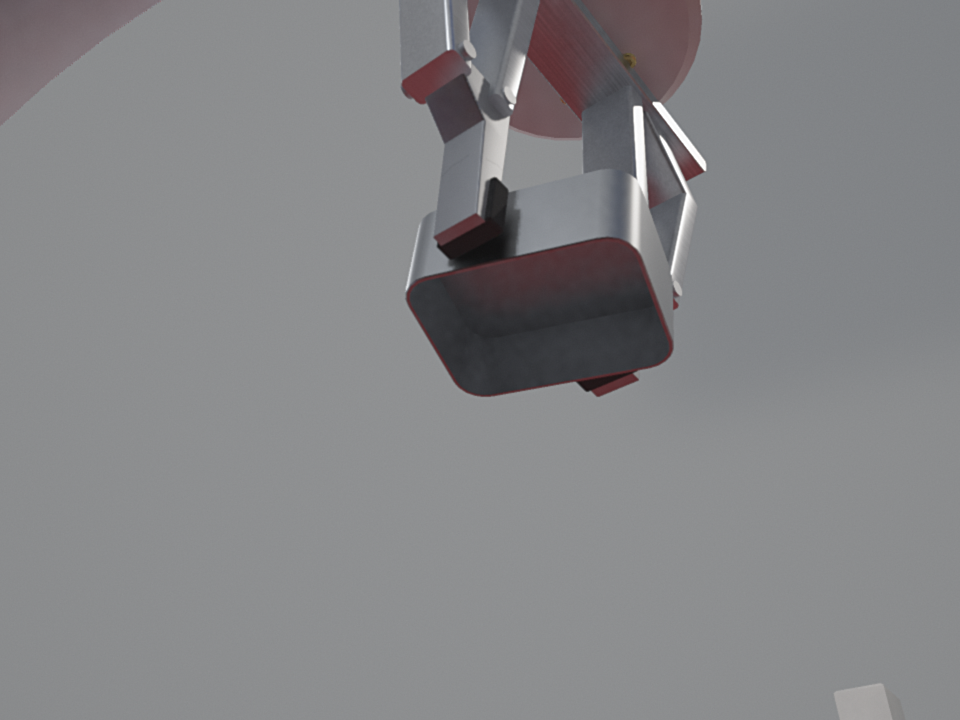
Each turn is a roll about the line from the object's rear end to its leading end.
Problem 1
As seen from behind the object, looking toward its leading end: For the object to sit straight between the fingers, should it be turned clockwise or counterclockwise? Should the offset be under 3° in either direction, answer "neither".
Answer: clockwise
